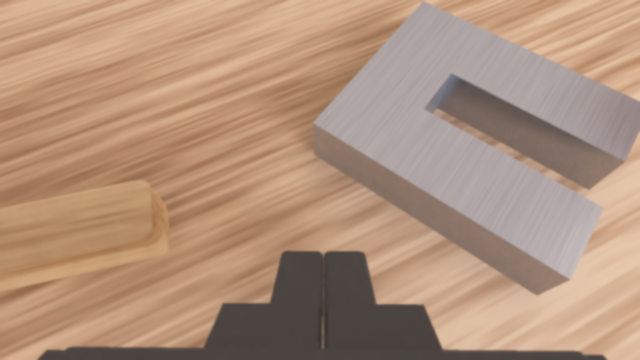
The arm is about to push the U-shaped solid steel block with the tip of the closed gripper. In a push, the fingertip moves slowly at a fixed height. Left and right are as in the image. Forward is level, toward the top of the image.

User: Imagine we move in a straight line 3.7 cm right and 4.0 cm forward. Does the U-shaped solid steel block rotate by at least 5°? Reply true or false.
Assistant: false
